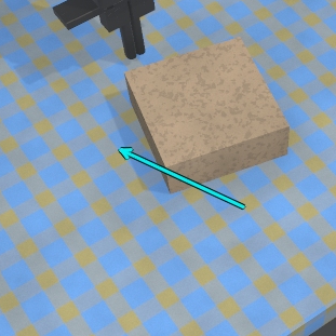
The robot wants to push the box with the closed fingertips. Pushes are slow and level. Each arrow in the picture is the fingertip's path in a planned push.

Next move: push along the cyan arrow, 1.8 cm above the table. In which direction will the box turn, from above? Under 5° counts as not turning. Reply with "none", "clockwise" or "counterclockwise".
clockwise
